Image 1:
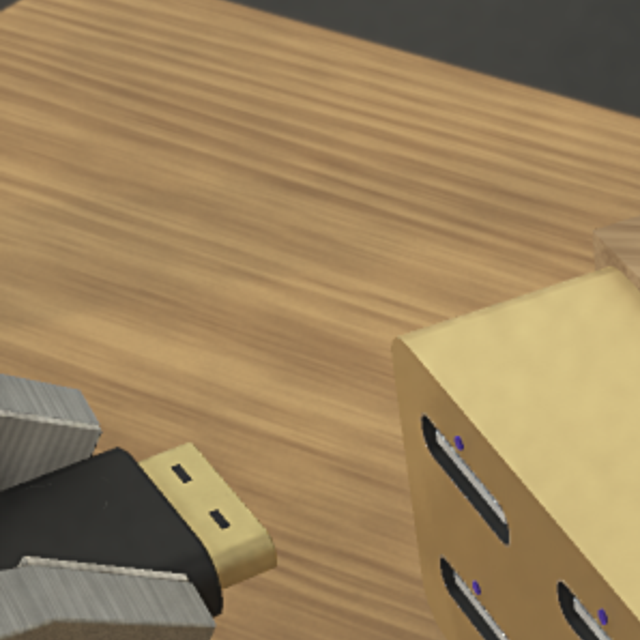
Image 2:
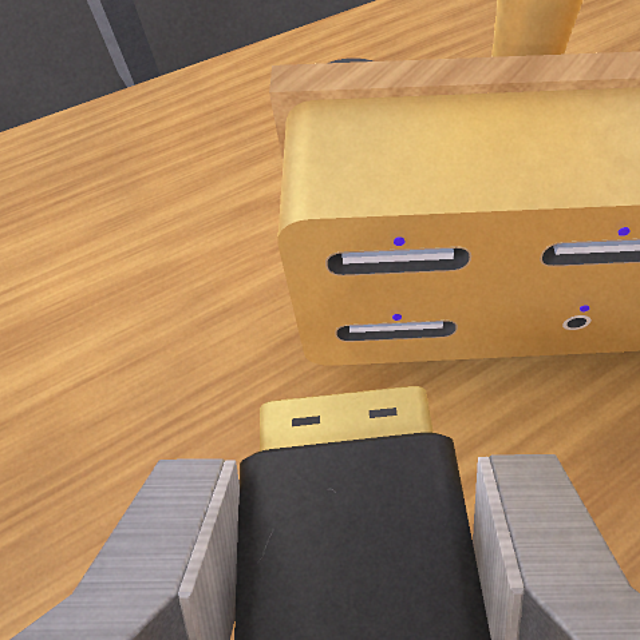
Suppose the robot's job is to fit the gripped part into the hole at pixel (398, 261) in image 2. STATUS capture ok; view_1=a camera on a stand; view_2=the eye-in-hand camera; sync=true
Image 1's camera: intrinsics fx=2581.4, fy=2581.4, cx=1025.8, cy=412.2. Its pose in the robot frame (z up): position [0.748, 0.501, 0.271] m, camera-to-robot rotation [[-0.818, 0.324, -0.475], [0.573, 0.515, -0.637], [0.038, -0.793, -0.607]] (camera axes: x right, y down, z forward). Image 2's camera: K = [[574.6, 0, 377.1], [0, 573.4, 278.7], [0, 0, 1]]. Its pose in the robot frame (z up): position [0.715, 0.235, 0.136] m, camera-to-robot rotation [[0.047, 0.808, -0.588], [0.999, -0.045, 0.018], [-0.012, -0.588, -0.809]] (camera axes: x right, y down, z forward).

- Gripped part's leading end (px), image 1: [233, 503]
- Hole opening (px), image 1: [464, 478]
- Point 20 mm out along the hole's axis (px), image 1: [323, 530]
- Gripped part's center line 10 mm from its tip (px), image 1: [160, 532]
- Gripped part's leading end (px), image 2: [343, 400]
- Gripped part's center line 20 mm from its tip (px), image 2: [354, 534]
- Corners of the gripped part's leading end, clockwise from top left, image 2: [257, 401], [426, 383], [424, 400], [264, 417]
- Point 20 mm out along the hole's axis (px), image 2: [406, 355]
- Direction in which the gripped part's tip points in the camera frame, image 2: [-0.11, -0.81, 0.58]
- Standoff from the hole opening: 28.0 mm
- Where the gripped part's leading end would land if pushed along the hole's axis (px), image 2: [342, 261]
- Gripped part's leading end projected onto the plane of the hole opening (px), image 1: [430, 433]
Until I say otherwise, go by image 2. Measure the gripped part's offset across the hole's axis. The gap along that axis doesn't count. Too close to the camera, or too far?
Too close.
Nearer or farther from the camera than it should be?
nearer
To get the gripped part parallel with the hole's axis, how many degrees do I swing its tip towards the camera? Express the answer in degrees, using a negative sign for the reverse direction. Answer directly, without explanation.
0
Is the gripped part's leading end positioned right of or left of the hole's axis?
Left
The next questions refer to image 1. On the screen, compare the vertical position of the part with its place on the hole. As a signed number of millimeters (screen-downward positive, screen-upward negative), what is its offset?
-7.3 mm
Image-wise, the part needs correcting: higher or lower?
Lower
